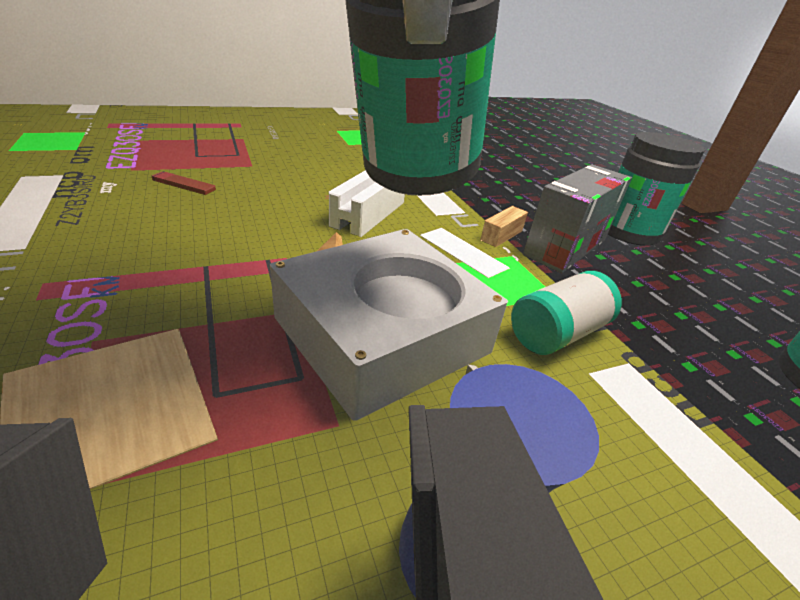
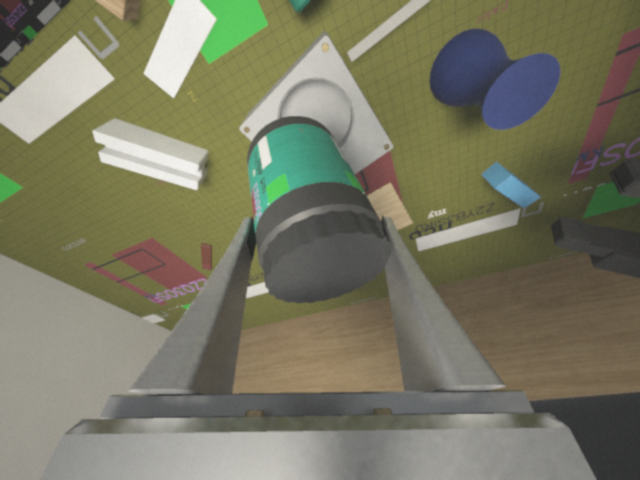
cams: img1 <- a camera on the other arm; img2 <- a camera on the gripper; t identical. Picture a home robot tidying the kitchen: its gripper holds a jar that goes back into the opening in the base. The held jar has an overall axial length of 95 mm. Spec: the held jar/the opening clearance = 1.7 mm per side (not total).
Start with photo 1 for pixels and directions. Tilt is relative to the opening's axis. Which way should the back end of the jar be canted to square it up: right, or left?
It should be canted right.

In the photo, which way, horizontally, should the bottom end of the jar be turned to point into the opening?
Left

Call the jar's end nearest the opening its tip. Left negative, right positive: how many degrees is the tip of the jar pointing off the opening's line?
7°

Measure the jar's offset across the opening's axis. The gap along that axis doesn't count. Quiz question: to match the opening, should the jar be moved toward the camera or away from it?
Toward it

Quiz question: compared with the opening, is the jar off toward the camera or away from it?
Away from it

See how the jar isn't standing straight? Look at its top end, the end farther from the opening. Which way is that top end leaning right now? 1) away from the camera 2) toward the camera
2

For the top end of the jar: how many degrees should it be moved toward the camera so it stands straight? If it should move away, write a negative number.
-14°

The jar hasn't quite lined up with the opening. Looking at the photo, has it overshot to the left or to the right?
It has overshot to the left.

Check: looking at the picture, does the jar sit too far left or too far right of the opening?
Too far left

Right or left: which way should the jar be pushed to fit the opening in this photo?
It should be pushed to the right.
